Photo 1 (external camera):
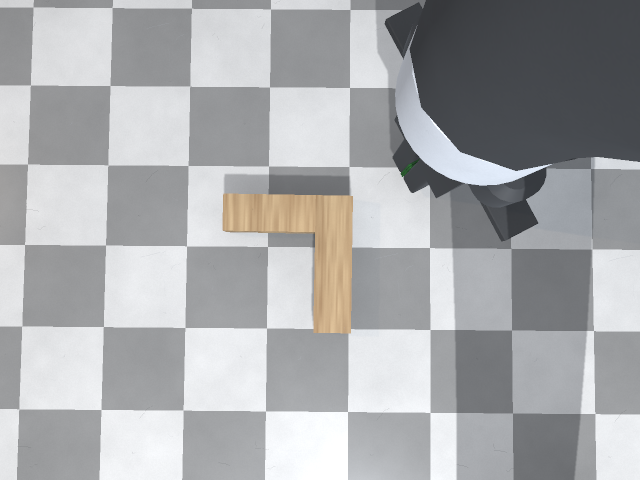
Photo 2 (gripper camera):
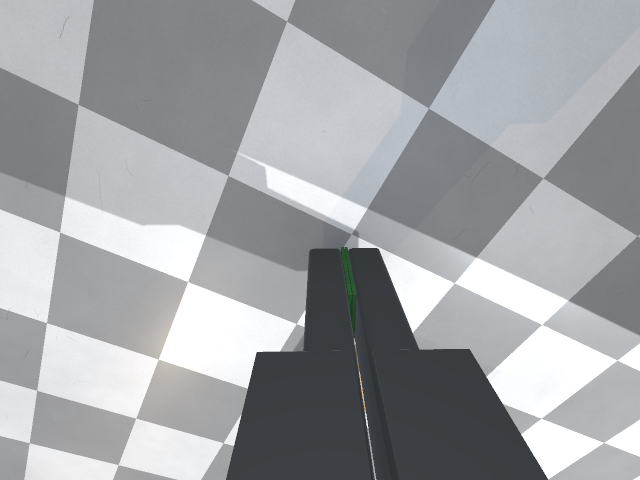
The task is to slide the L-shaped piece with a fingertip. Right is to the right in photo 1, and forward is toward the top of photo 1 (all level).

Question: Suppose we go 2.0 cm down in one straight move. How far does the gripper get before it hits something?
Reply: About 0.9 cm
